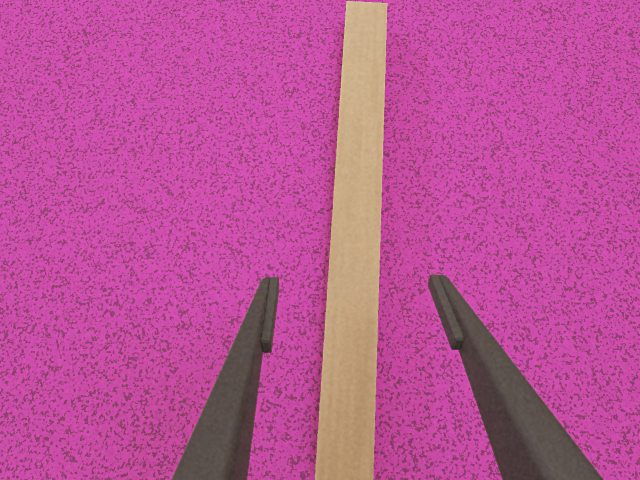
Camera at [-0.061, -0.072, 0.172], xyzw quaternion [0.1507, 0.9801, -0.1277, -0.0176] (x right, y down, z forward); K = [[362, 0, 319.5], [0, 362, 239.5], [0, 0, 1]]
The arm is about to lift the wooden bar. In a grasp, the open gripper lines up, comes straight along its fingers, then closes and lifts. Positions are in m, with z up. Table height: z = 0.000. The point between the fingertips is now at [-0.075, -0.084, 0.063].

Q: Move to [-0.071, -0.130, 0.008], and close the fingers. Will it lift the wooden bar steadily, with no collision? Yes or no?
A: No

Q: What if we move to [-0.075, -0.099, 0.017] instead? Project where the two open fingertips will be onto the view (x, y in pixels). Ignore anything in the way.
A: [282, 266] and [385, 264]
